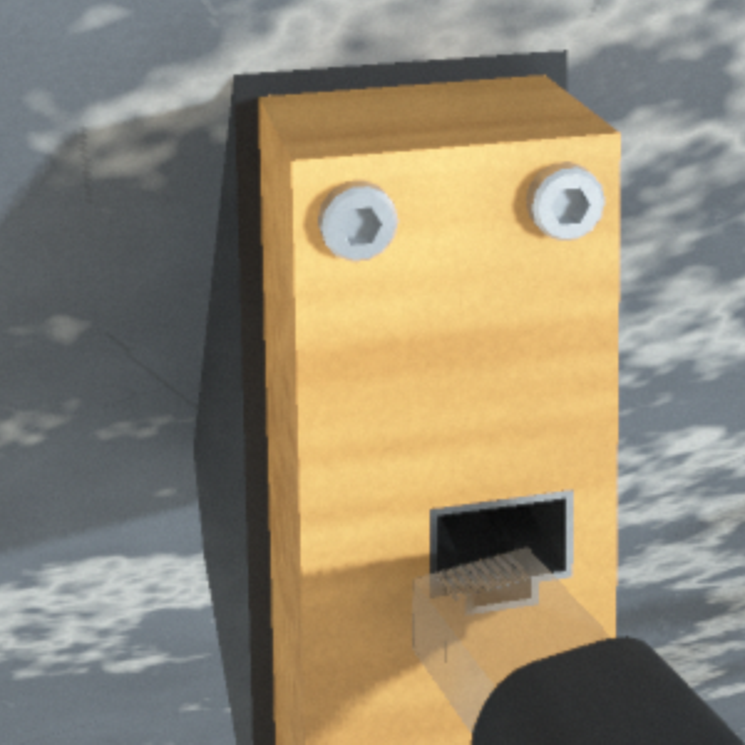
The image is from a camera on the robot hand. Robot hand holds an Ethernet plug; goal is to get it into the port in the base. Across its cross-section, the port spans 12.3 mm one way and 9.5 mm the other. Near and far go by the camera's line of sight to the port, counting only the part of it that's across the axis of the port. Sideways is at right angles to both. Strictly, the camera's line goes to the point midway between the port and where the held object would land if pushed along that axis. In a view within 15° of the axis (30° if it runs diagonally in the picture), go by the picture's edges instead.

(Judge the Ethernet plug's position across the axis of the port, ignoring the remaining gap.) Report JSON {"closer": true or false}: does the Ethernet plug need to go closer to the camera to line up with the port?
{"closer": true}
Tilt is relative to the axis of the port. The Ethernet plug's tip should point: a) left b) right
b
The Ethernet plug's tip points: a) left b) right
a
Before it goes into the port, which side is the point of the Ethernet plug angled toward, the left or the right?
It's angled toward the left.
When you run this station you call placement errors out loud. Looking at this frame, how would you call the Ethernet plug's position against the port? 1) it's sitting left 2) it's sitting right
1
